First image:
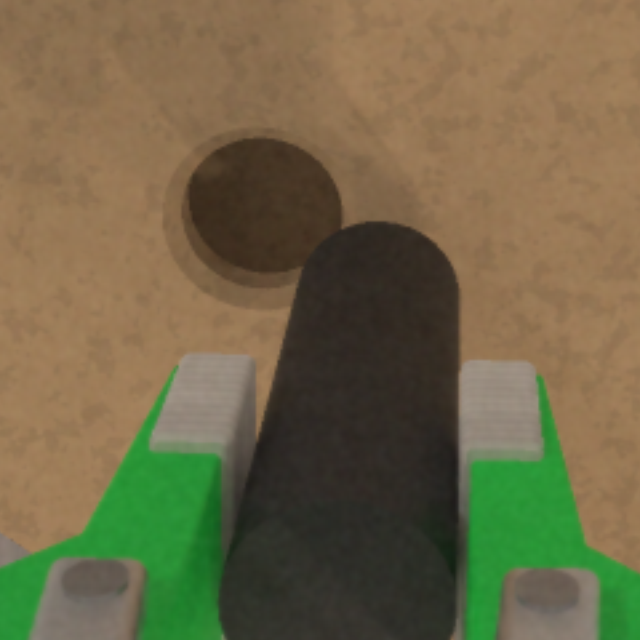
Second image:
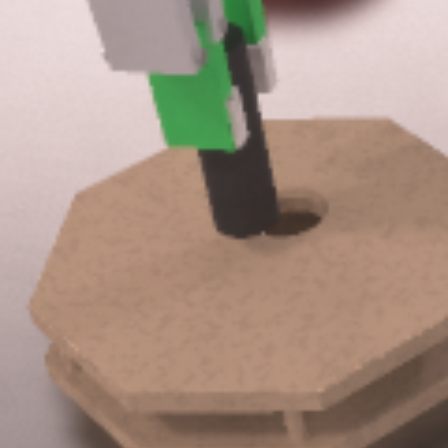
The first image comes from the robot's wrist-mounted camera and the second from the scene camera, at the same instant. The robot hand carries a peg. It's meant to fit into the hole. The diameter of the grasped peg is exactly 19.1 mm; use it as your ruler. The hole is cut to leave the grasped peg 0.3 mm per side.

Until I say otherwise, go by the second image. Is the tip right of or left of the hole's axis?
Left
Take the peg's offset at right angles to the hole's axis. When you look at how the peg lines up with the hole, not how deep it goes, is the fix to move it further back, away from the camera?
Yes
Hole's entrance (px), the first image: [260, 220]
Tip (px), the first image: [378, 297]
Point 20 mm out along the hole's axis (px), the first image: [236, 286]
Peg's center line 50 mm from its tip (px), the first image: [347, 537]
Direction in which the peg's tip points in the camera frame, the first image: [-0.01, -0.25, 0.97]
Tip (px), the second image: [247, 218]
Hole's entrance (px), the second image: [287, 212]
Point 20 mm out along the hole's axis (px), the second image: [276, 156]
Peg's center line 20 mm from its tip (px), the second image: [235, 160]
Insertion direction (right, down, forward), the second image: [0.09, 0.77, 0.63]
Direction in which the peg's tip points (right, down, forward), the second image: [0.09, 0.77, 0.63]
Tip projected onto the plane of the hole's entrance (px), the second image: [252, 241]
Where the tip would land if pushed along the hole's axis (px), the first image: [382, 268]
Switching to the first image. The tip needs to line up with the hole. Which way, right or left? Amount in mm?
Left, 15.8 mm
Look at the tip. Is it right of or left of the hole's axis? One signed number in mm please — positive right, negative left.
15.8
